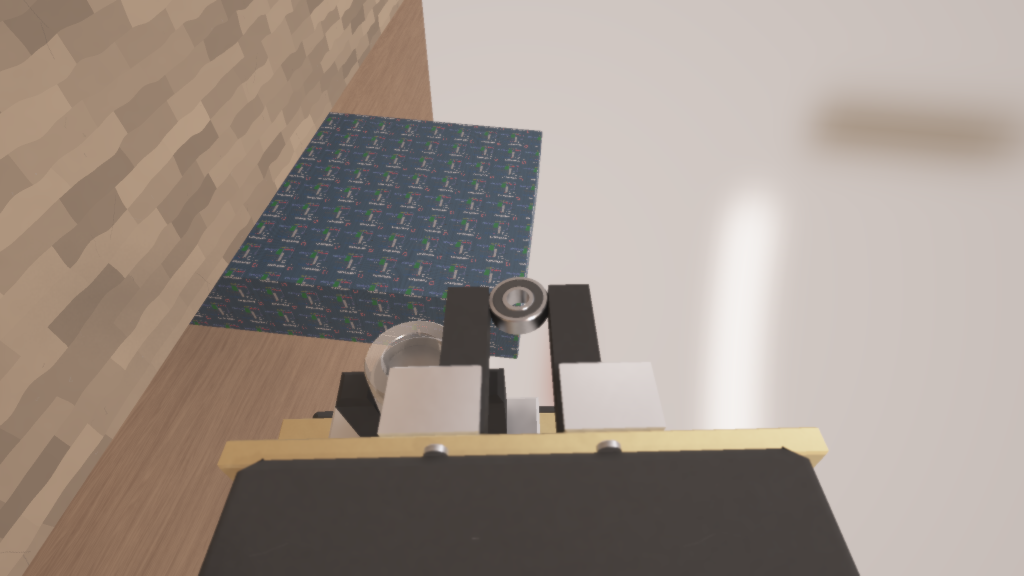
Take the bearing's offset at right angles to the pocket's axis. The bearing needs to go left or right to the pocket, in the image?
Left
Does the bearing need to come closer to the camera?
Yes.
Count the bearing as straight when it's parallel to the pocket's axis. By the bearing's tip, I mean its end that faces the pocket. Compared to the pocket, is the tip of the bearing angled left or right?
Right.
